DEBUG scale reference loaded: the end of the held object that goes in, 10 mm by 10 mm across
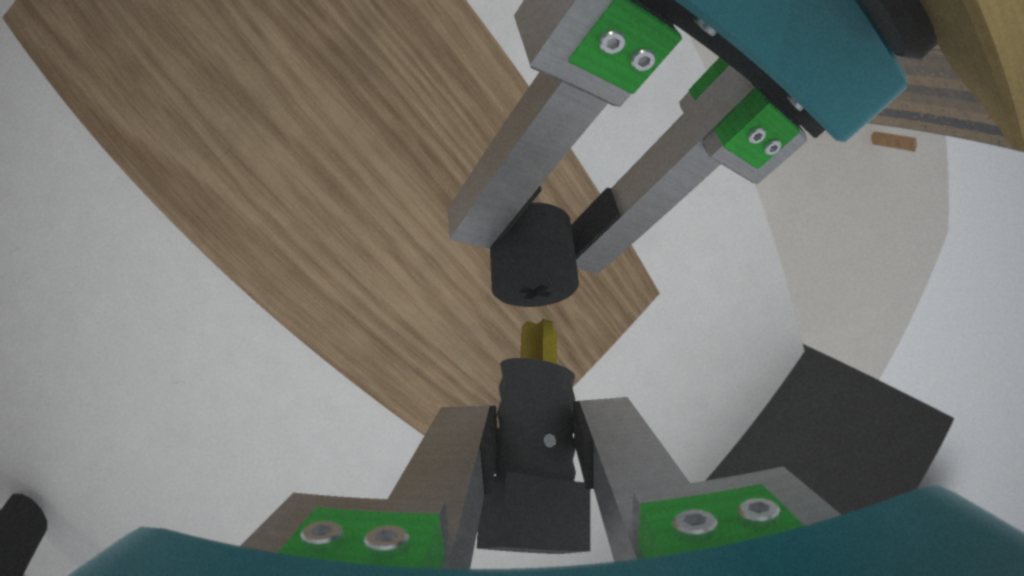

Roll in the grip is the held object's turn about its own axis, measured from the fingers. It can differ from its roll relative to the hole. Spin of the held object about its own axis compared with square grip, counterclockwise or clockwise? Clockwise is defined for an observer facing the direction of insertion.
Clockwise

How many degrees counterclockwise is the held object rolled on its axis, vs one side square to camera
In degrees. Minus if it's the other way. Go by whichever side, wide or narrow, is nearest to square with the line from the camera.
-29.2

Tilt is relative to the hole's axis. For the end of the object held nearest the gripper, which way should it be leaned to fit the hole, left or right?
right

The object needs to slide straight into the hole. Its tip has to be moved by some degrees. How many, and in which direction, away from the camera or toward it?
11.4 degrees, toward the camera.

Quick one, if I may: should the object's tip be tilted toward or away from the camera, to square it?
Toward

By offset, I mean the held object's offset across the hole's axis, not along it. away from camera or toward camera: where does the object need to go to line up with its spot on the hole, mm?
away from camera, 2.4 mm

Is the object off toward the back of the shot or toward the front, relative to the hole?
Toward the front

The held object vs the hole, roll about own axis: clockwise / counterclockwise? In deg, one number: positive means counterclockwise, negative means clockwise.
+3.3

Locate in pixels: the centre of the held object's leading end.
(539, 327)

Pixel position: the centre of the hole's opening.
(535, 292)

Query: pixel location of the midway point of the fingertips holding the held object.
(535, 424)

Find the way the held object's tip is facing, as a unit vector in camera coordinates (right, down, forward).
[0.05, -0.81, 0.58]

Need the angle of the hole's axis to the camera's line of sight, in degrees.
66.2°

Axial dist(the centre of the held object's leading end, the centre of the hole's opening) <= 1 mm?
No

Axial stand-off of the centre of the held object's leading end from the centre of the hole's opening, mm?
12.1 mm

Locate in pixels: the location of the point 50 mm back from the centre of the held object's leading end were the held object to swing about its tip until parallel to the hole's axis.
(553, 504)

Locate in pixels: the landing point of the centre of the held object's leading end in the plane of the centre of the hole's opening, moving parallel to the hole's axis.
(536, 289)
